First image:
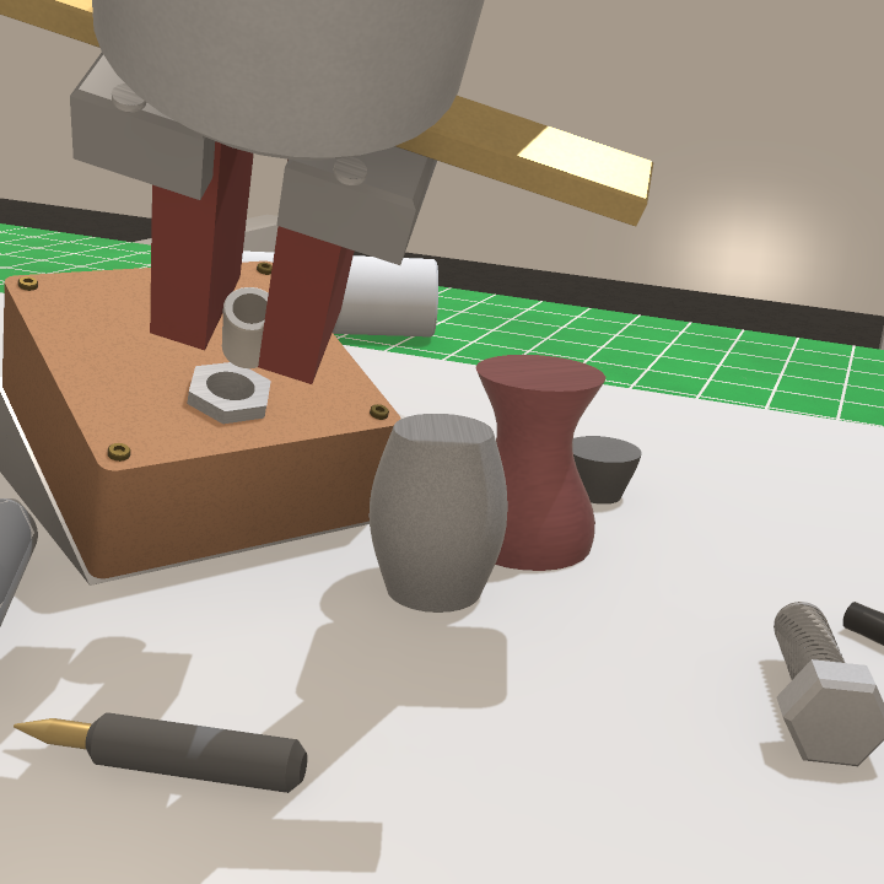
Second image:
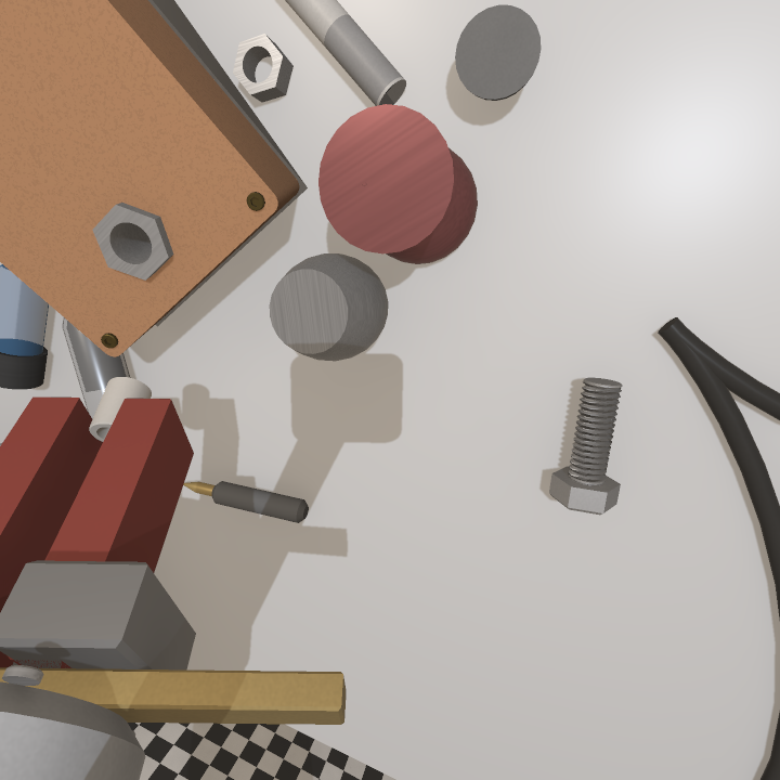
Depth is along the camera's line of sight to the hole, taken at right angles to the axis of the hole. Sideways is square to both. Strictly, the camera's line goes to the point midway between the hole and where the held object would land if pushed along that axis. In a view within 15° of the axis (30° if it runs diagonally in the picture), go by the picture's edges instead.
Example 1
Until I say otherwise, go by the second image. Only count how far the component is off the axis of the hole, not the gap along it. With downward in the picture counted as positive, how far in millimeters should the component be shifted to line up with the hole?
-30.3 mm

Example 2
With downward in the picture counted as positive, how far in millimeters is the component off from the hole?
+30.3 mm

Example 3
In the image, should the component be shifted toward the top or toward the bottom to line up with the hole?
Toward the top

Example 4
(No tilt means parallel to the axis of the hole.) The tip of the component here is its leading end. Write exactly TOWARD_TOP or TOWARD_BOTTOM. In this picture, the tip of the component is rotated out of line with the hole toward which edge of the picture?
TOWARD_TOP
